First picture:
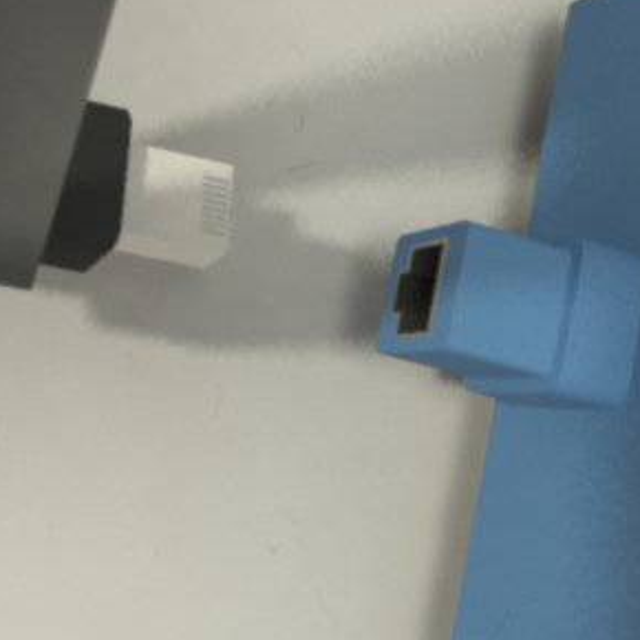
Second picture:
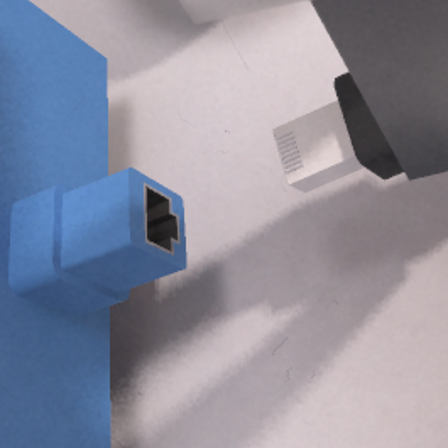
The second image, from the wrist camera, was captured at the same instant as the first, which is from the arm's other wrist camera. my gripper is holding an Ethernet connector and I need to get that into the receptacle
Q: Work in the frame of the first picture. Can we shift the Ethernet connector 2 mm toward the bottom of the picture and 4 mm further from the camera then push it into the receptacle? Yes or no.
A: No. Tilt the Ethernet connector's back end 3° toward the top of the picture, pivoting on its leading end. Twist it 10° clockwise, as seen from its back end. Then make that move, and push it straight in.
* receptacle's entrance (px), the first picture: [420, 289]
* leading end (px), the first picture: [220, 218]
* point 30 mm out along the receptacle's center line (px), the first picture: [221, 233]
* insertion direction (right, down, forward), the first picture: [0.95, 0.23, 0.23]
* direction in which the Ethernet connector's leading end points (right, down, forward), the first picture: [0.96, 0.17, 0.24]
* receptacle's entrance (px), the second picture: [158, 219]
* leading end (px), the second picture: [287, 161]
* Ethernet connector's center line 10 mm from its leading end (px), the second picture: [334, 141]
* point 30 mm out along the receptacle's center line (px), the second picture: [288, 170]
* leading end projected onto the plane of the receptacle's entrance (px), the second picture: [145, 215]
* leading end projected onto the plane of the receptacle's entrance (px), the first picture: [439, 280]
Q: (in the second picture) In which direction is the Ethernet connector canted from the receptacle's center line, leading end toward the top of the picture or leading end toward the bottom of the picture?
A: down
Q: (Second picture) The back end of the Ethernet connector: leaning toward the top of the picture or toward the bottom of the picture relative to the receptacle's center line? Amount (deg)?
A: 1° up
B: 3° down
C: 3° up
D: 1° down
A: C
